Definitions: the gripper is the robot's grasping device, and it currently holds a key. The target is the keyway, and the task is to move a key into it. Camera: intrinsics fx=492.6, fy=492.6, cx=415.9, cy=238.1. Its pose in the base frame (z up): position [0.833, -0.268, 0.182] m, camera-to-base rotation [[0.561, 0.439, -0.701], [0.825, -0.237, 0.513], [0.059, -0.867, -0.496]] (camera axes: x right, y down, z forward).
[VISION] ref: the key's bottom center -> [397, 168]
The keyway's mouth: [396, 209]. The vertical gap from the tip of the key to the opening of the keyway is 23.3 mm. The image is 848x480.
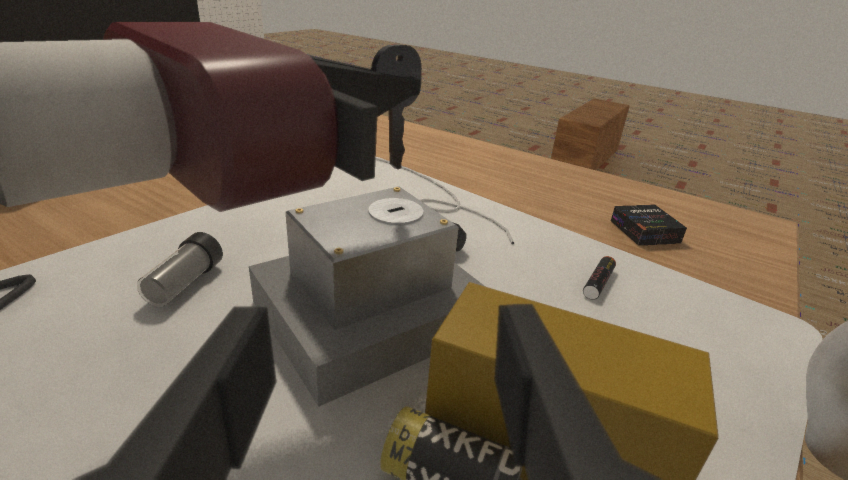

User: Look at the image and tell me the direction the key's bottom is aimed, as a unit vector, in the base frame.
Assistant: [0.08, 0.00, -1.00]
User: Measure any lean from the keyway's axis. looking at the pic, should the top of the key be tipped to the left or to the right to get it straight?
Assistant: right
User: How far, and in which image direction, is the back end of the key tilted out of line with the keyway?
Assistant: 3° to the left
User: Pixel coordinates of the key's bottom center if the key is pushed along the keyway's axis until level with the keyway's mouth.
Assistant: [396, 209]
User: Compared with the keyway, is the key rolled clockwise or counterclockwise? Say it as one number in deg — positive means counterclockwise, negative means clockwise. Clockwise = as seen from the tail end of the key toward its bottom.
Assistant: 9
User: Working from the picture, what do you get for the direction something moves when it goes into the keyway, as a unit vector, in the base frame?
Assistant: [0.00, 0.00, -1.00]
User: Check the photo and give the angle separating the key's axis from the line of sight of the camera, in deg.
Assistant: 72 degrees
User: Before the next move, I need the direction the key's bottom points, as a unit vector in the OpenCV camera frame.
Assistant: [-0.01, 0.90, 0.44]
